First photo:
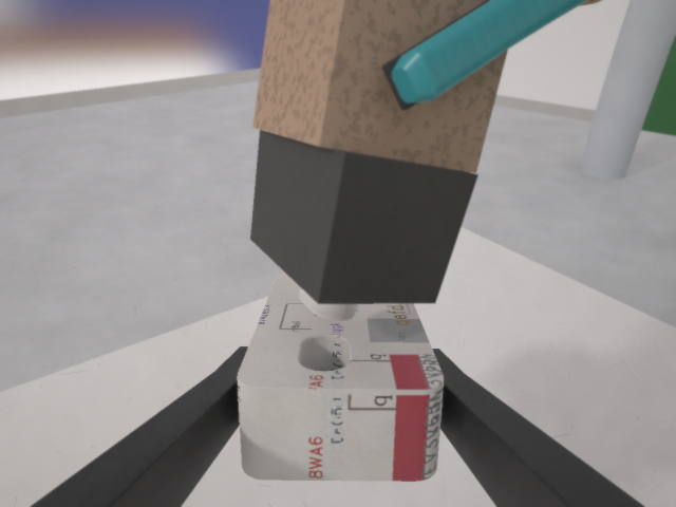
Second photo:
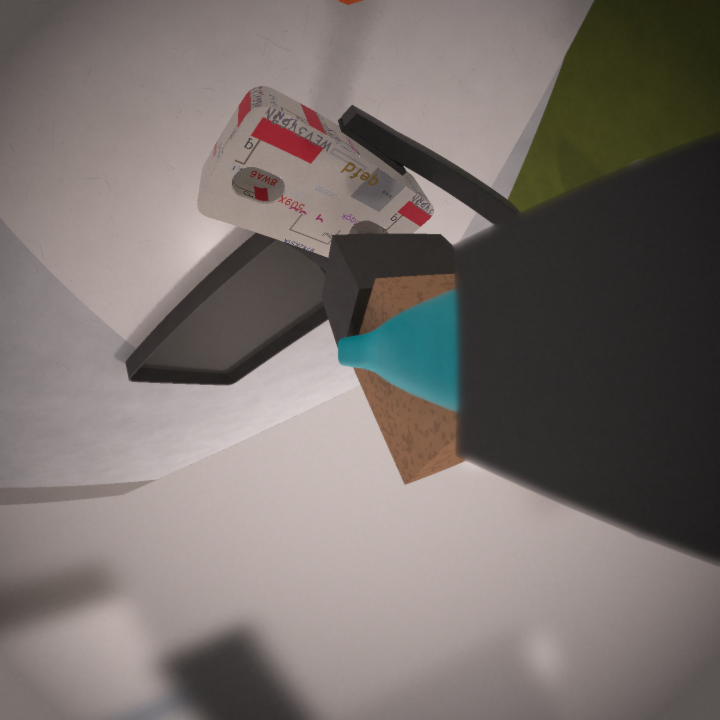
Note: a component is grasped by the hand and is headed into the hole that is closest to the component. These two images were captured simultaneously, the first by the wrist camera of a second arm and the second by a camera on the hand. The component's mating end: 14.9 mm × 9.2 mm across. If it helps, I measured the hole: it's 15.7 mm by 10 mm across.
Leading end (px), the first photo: (326, 306)
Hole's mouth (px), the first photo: (325, 351)
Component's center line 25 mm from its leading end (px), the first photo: (349, 185)
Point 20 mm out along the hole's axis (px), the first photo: (325, 256)
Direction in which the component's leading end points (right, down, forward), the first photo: [-0.18, 0.95, 0.24]
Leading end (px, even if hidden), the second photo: (371, 249)
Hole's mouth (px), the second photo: (369, 234)
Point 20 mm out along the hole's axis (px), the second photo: (386, 277)
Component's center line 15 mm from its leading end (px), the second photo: (390, 278)
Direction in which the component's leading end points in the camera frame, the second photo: [-0.36, -0.78, 0.52]
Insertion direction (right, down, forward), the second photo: [-0.26, -0.88, 0.41]
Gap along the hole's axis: 8.8 mm
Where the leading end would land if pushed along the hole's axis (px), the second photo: (364, 232)
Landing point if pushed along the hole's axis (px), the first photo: (326, 345)
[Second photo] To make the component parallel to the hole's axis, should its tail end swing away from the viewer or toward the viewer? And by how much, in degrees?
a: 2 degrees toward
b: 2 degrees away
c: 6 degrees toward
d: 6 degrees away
d
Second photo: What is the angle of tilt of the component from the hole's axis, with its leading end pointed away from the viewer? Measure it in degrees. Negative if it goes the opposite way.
6
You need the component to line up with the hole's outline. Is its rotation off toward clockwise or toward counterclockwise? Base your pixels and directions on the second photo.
It's off toward counterclockwise.
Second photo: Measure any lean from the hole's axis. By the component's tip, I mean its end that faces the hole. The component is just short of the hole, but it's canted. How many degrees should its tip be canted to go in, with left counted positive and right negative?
-8°
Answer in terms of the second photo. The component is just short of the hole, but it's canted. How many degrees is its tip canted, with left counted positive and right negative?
+8°
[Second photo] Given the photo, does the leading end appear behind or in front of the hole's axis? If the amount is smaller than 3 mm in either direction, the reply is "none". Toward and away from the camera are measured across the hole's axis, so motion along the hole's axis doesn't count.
none
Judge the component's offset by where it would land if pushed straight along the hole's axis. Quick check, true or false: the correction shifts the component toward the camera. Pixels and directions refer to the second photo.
False
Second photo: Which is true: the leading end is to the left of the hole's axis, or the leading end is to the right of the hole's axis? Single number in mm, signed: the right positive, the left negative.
-1.2
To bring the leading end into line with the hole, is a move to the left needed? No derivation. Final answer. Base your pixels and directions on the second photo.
No
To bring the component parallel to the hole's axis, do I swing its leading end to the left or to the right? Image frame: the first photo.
Right
